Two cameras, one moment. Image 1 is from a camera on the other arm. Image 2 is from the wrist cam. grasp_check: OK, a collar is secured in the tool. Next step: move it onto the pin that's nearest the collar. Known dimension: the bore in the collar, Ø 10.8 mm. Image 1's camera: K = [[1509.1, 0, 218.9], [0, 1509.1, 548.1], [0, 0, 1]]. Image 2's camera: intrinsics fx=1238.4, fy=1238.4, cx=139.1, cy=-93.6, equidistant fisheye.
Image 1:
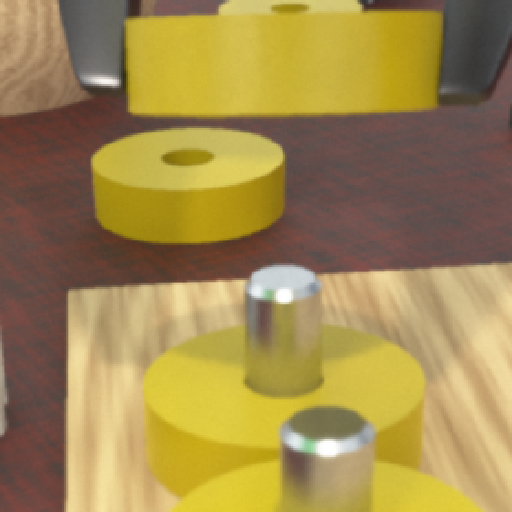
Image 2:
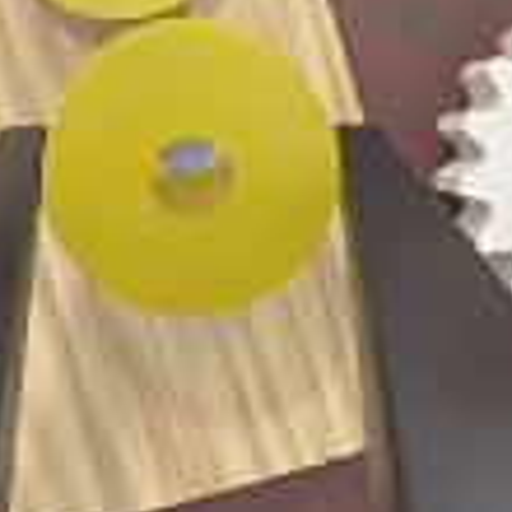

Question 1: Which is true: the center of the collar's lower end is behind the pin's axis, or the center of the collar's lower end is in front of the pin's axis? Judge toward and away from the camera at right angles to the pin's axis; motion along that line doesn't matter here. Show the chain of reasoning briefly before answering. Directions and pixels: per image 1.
Leading end at (284, 110), pin at (282, 277)
Gap along the axis ≈ 21.4 mm
Pushed straight on, it lands at (285, 272)
Its miss has a component of 5.5 px away from the viewer
Scale that way ≈ 2.95 px/mm
Offset = 5.5 / 2.95 = 1.9 mm
So: behind

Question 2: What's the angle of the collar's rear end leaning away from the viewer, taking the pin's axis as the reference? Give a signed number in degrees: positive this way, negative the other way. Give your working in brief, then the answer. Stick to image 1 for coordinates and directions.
If it were straight, the collar would be seen about 74° from end-on
It's seen about 88° from end-on
Its rear end leans 88 - 74 = 14° away from the viewer, so its leading end points toward the viewer
So: +14
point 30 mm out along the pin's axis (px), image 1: (280, 42)
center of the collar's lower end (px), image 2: (187, 155)
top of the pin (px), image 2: (188, 140)
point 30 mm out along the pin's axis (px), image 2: (187, 142)
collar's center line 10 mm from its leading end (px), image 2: (191, 175)
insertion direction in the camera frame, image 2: [0.04, 0.18, 0.98]
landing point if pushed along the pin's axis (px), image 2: (188, 152)

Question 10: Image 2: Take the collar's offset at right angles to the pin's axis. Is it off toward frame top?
No

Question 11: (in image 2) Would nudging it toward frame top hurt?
No
